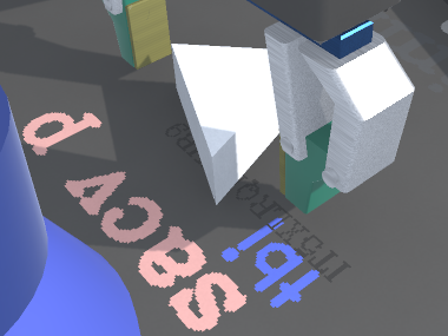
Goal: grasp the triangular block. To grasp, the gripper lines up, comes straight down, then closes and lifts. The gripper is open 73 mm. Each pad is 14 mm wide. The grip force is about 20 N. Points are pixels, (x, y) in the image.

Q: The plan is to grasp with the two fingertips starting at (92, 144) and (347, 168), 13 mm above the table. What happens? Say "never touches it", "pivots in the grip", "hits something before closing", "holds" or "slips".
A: holds
